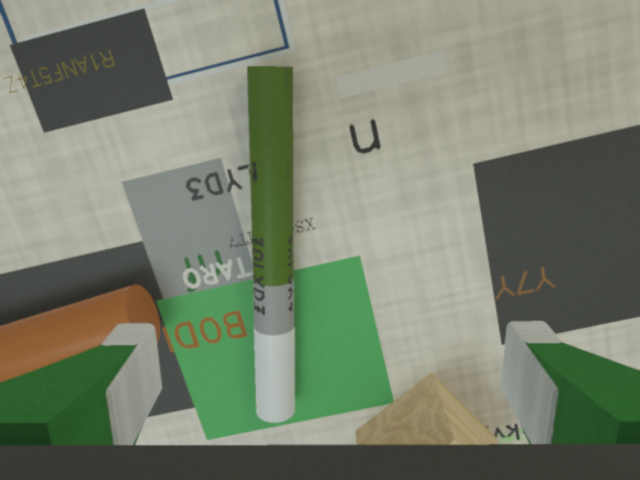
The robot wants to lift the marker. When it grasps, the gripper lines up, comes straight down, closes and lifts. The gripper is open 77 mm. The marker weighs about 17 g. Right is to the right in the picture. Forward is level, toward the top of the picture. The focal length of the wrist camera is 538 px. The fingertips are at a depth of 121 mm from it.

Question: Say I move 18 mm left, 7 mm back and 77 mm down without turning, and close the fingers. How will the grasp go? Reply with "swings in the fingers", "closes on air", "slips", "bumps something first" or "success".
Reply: closes on air

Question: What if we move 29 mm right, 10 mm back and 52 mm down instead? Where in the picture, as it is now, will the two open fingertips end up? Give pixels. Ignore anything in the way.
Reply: [299, 303] and [539, 301]

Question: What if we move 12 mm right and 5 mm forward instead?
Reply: [211, 336] and [561, 334]

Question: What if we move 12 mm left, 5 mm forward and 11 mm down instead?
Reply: [121, 315] and [440, 313]
